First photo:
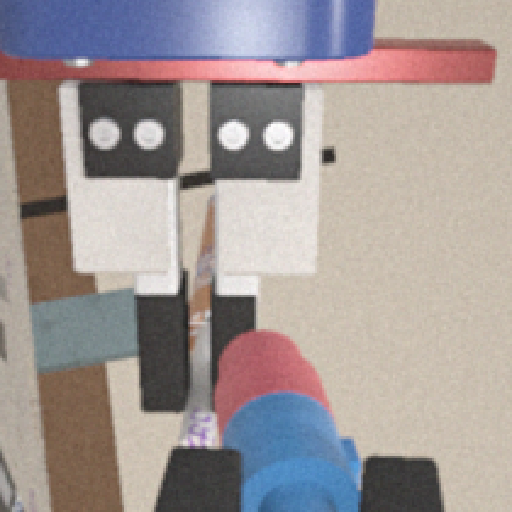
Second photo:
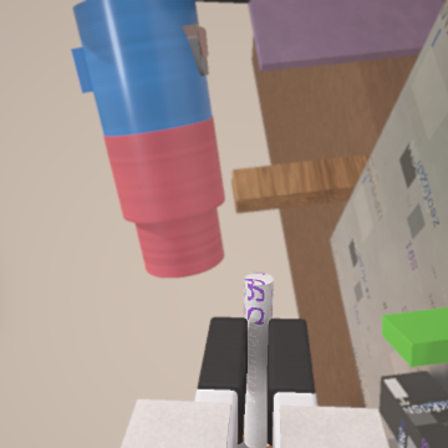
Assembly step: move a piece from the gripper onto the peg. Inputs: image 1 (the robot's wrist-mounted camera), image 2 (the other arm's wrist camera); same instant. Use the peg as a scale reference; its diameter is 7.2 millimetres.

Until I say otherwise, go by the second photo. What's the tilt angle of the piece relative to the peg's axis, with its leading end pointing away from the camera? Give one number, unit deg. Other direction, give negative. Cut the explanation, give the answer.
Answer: -1
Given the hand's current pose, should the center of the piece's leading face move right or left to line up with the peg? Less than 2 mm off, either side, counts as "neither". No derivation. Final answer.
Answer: right
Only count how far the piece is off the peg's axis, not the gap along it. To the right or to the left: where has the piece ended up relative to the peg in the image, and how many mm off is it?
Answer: To the left, 16 mm
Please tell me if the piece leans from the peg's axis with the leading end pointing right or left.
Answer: right
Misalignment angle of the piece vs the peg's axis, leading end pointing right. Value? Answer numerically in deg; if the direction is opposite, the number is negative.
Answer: +7
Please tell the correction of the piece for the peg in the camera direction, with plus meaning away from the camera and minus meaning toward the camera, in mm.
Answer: +27 mm
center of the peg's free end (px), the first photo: (195, 451)
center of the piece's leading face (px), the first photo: (261, 367)
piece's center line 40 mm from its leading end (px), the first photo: (295, 505)
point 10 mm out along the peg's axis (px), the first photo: (191, 479)
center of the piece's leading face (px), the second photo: (185, 262)
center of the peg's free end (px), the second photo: (259, 278)
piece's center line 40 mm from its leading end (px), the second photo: (136, 12)
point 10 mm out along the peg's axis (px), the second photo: (259, 241)
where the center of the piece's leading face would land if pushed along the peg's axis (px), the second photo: (189, 336)
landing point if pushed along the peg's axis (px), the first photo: (262, 327)
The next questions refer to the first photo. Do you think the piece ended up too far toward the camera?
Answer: Yes
